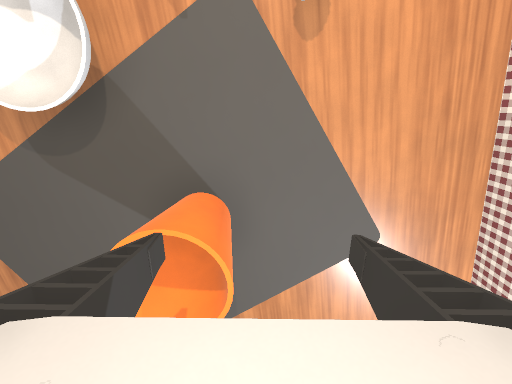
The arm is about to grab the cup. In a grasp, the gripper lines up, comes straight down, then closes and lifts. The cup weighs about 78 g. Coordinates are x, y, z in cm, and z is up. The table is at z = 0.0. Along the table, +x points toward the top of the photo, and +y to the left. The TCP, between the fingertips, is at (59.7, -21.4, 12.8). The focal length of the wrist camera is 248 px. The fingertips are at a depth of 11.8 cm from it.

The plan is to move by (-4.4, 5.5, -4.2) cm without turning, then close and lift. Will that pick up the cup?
Yes
